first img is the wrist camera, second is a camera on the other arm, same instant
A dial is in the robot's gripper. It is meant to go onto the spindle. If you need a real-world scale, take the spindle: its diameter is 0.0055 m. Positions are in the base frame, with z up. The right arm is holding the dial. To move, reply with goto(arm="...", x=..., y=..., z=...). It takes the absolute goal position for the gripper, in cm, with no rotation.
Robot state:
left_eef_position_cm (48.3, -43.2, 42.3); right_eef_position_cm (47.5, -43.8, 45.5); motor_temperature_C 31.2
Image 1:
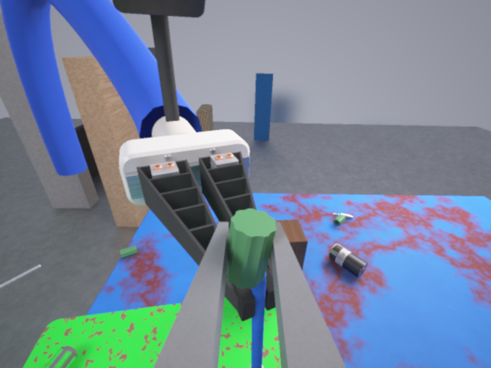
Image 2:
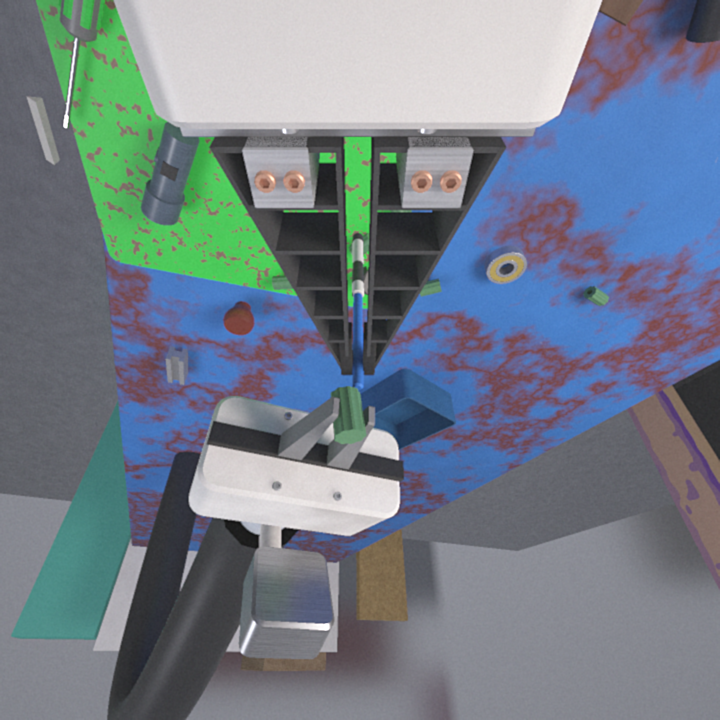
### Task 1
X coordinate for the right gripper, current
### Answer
47.5
